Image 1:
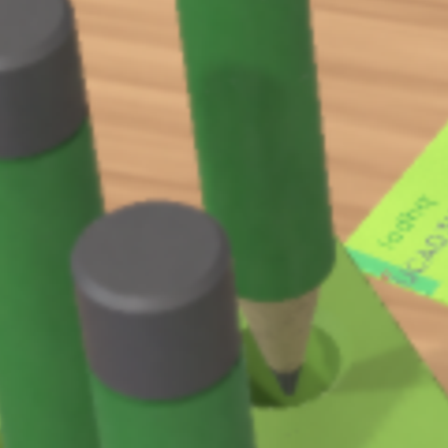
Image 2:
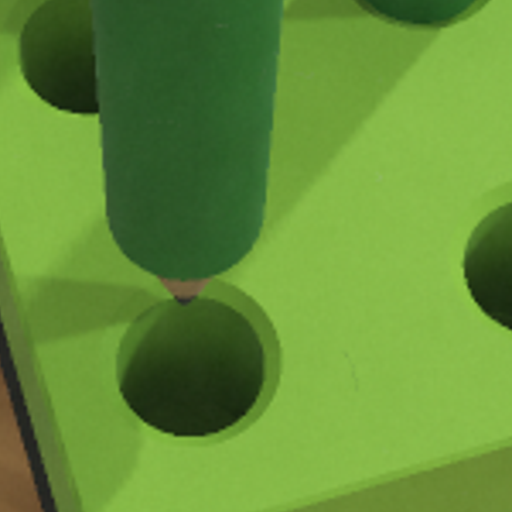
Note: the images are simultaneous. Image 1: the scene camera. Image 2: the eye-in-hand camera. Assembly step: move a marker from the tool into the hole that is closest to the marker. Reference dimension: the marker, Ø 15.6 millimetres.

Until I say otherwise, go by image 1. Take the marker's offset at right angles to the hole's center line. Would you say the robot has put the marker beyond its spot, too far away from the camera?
No

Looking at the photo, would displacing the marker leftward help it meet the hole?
Yes

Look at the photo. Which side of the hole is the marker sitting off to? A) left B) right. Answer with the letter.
B
